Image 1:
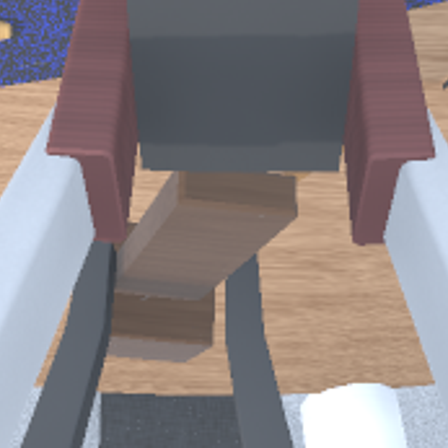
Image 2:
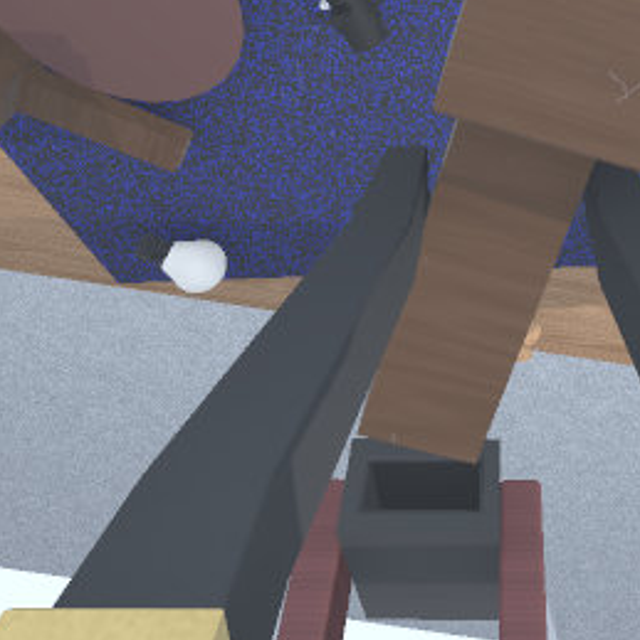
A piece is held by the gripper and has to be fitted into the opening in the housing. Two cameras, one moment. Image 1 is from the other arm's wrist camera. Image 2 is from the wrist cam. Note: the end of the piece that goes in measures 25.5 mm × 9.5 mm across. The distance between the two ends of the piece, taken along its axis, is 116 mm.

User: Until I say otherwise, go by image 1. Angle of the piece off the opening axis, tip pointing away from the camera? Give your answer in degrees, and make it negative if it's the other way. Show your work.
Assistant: Tip at (240, 188)
50 mm back along its center line: (181, 253)
If it were straight, that would be at (237, 314)
The difference has a component of 49.3 px farther from the camera
At about 3.2 px/mm, that's 49.3 / 3.2 = 15.4 mm
Its back end leans asin(15.4 / 50) = 18° that way, so its tip points closer to the camera
Answer: -18
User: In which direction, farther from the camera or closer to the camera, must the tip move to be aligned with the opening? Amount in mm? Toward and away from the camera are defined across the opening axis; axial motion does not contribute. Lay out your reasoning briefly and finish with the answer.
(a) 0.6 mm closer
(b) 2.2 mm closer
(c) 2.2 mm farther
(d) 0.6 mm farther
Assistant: Image 1: tip at (240, 188), opening at (240, 134)
Image 2: tip at (418, 434), opening at (422, 483)
Let g be the gap along the axis, d the offset away from image 1's camera, and s the offset to the right in image 1
s ≈ 0.1 mm
In image 1 it looks 11.3 mm out along the axis: 0.69 g - 0.72 d = 11.3
In image 2 it looks 8.9 mm out along the axis: 0.37 g + 0.9 d + 0.23 s = 8.9
Solving: g = 18.7 mm, d = 2.2 mm
Answer: b
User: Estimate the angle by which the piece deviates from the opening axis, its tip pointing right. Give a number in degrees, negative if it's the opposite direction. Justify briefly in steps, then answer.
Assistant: Tip at (240, 188)
50 mm back along its center line: (181, 253)
If it were straight, that would be at (237, 314)
The difference has a component of 58.9 px left
At about 4.04 px/mm, that's 58.9 / 4.04 = 14.6 mm
Its back end leans asin(14.6 / 50) = 17° that way, so its tip points right
Answer: 17
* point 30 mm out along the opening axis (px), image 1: (239, 229)
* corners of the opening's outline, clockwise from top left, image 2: (368, 459), (480, 460), (478, 508), (361, 507)
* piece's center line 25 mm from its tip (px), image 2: (450, 343)
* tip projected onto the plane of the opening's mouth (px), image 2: (423, 472)
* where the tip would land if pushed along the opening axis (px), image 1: (241, 125)
